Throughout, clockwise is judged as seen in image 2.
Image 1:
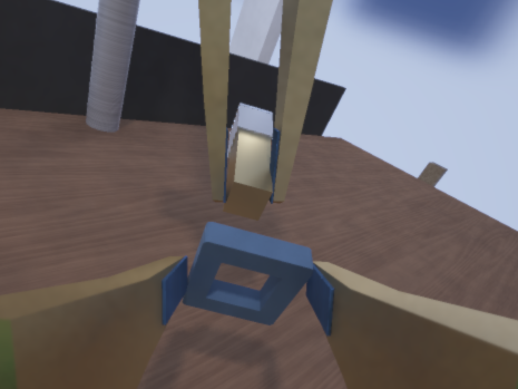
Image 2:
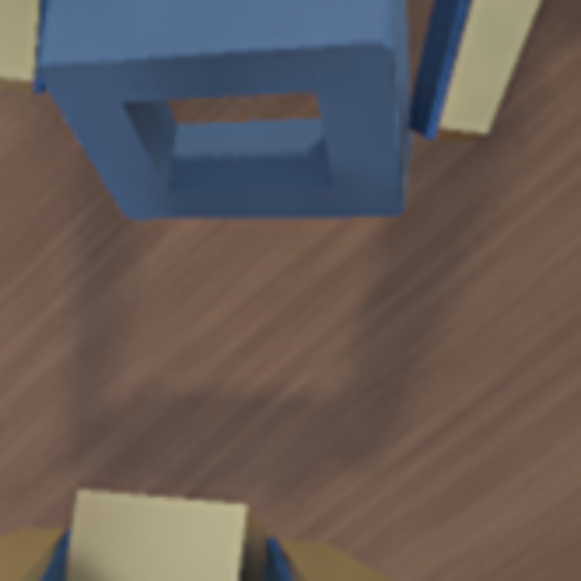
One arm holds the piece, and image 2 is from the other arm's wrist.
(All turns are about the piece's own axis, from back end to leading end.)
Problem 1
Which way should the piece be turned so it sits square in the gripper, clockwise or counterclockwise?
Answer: clockwise
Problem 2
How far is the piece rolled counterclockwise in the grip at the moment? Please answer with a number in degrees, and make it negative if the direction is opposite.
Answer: 18.0
